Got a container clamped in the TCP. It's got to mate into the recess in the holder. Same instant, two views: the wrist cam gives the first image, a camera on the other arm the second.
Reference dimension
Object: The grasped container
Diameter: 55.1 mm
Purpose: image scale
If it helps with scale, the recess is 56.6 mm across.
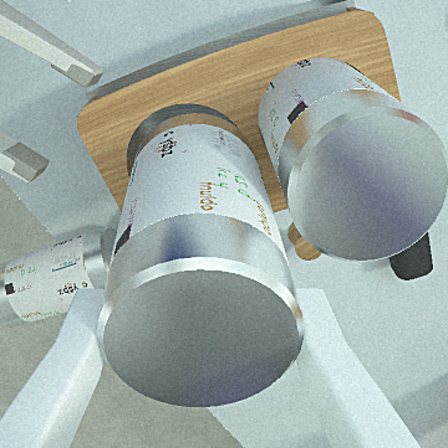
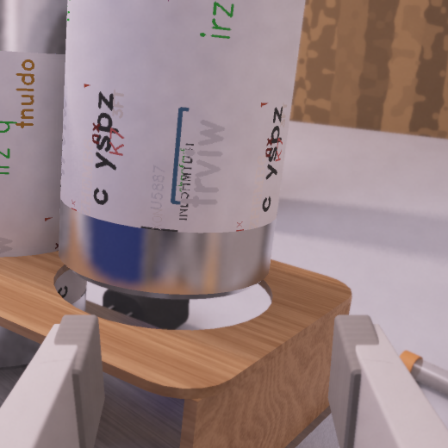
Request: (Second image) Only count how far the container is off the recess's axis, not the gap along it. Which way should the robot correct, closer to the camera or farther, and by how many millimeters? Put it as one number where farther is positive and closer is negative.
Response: -4.0 mm
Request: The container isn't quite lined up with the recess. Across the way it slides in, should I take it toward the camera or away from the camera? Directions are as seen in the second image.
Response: toward
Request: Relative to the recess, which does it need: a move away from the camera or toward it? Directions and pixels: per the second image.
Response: toward
